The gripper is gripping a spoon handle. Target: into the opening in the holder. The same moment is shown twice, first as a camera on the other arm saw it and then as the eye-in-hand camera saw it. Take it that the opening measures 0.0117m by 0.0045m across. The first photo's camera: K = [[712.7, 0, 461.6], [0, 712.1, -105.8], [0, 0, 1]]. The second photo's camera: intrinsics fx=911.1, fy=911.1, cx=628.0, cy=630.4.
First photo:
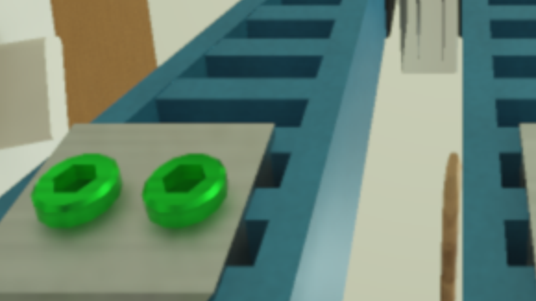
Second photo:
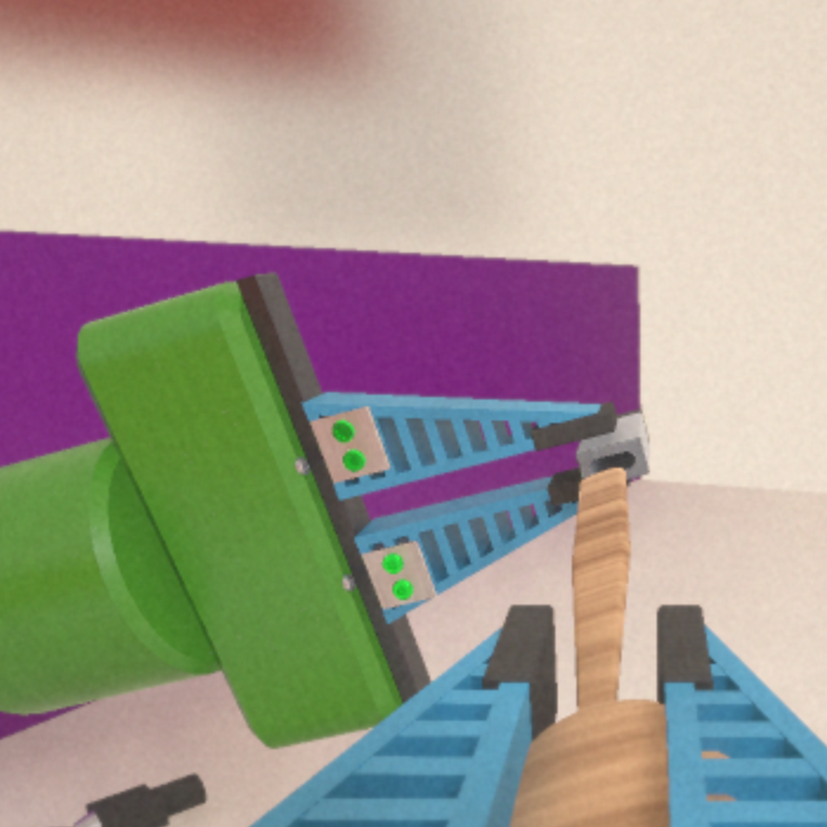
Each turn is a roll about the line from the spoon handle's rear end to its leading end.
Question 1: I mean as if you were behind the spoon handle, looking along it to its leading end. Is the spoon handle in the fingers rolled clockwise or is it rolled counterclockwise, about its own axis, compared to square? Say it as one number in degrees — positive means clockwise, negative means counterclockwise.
-18

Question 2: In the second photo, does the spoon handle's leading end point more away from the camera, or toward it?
away

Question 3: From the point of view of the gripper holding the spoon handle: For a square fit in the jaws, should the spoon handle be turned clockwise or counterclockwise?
clockwise

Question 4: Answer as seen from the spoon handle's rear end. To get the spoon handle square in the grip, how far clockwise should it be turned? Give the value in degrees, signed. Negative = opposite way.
+18

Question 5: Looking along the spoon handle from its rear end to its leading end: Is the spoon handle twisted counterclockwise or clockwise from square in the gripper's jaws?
counterclockwise
